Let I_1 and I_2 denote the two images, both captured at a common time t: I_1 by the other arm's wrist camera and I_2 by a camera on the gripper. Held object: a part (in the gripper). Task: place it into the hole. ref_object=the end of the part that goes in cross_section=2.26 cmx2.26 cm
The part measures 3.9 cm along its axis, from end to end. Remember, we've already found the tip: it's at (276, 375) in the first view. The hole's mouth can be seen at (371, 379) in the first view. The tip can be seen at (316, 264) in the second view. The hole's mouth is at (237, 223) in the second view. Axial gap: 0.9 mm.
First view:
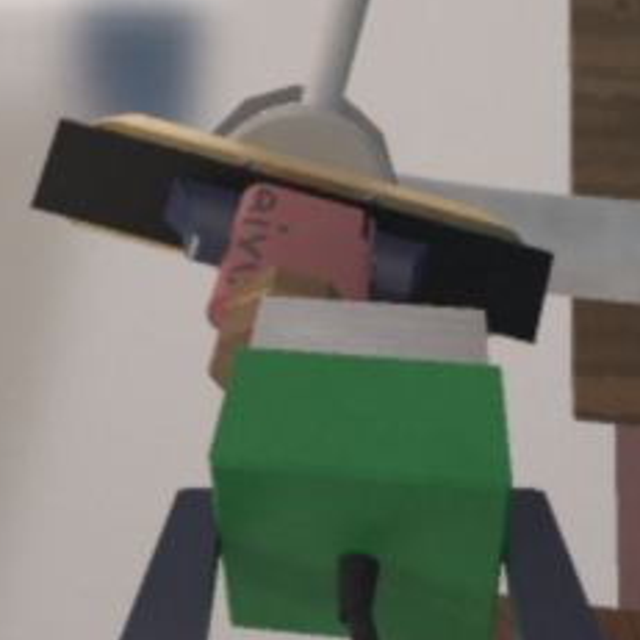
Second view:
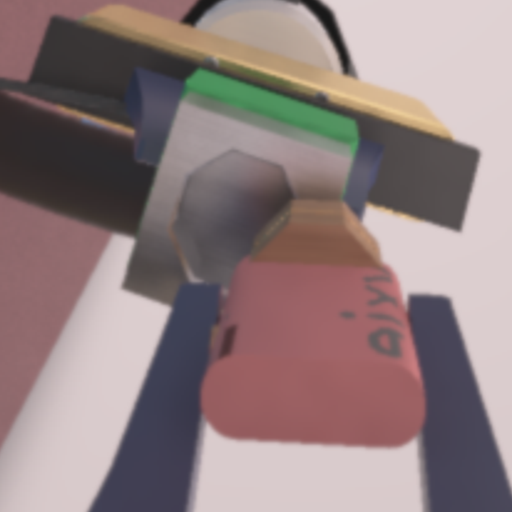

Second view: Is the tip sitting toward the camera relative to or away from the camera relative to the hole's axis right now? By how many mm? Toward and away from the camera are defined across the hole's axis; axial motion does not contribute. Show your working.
The second view: tip at (316, 264), hole at (237, 223)
The first view: tip at (276, 375), hole at (371, 379)
Let g be the gap along the axis, d the offset away from the second view's camera, and s the offset to the right in the second view
s ≈ 15.5 mm
In the second view it looks 1.9 mm out along the axis: 0.35 g + 0.93 d - 0.14 s = 1.9
In the first view it looks -0.8 mm out along the axis: 0.8 g - 0.6 d + 0.06 s = -0.8
Solving: g = 0.9 mm, d = 4.0 mm
=> 4.0 mm away
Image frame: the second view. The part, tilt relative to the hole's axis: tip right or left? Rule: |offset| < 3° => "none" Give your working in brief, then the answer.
Tip at (316, 264)
30 mm back along its center line: (313, 361)
If it were straight, that would be at (314, 358)
The difference has a component of 0.6 px left
At about 7.14 px/mm, that's 0.6 / 7.14 = 0.1 mm
Its rear end leans asin(0.1 / 30) = 0° that way
=> none
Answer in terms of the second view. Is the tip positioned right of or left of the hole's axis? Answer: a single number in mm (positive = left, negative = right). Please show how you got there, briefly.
Tip at (316, 264), hole at (237, 223)
Gap along the axis ≈ 0.9 mm
Pushed straight in, it lands at (316, 262)
Its miss has a component of 83.6 px right
Scale that way ≈ 5.39 px/mm
Offset = 83.6 / 5.39 = 15.5 mm
=> -15.5
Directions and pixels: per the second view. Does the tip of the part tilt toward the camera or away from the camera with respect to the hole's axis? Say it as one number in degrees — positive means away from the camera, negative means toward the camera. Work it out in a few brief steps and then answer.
If it were straight, the part would be seen about 22° from end-on
It's seen about 23° from end-on
Its rear end leans 23 - 22 = 1° away from the camera, so its tip points toward the camera
=> -1
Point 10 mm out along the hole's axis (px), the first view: (375, 328)
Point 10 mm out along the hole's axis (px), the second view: (230, 246)
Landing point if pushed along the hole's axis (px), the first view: (275, 379)
